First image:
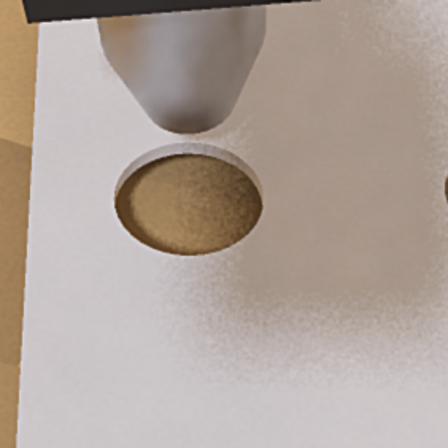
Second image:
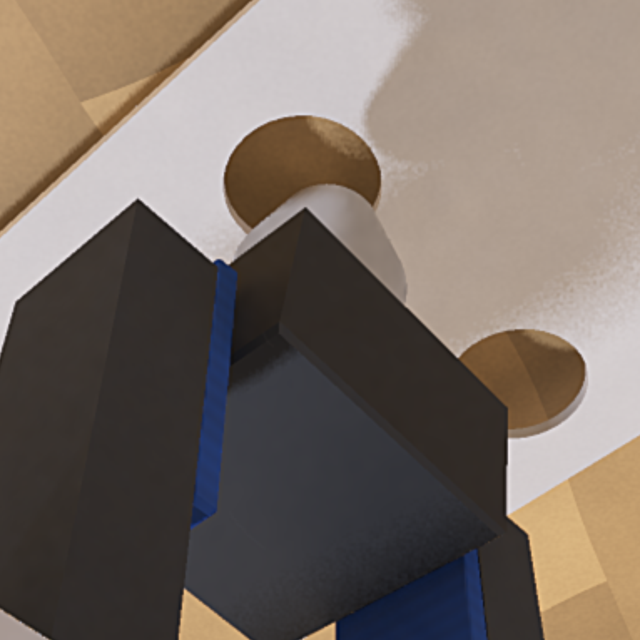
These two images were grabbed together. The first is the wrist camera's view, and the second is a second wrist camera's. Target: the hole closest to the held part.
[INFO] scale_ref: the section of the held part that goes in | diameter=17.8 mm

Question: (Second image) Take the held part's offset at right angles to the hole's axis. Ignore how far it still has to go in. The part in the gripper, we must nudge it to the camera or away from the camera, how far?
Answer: Away from the camera, 2 mm.
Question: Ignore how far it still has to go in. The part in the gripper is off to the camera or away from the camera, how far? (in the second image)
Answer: To the camera, 2 mm.
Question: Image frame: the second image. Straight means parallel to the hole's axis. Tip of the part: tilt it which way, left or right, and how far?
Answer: 7° to the left
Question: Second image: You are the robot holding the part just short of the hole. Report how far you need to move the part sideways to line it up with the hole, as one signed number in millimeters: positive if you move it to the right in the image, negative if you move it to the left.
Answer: -3 mm
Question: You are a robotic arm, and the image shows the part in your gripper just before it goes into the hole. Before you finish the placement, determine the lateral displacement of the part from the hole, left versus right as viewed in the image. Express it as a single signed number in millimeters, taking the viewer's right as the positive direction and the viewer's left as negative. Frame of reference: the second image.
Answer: +3 mm
